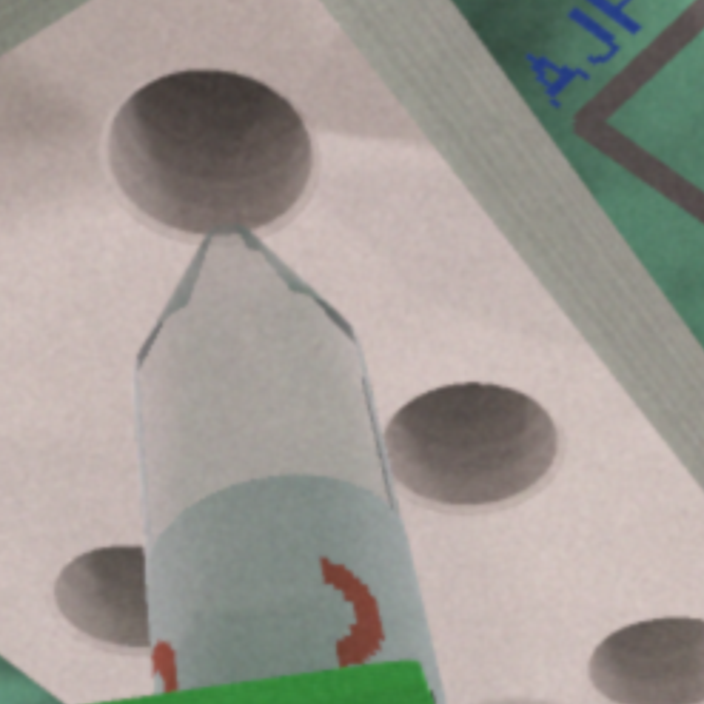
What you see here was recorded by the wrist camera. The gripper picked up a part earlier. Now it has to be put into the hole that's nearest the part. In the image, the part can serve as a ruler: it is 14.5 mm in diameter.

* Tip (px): (228, 244)
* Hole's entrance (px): (209, 160)
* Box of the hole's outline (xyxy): [107, 74, 311, 240]
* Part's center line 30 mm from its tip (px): (282, 589)
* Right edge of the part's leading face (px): (255, 244)
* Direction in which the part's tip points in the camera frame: [-0.16, -0.65, 0.75]
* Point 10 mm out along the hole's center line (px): (199, 246)
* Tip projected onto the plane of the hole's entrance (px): (238, 151)

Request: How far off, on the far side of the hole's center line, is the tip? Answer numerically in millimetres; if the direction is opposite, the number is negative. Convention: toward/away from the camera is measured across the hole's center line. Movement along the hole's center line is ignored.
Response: -1

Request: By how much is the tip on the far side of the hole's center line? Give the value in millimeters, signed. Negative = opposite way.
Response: -1

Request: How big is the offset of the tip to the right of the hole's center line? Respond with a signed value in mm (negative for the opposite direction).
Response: 2

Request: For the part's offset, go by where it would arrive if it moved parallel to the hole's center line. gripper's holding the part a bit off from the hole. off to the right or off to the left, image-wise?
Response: to the right

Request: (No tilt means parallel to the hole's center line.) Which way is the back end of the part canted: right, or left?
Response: It's canted right.

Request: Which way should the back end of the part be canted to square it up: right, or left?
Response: It should be canted left.
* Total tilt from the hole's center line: 9 deg
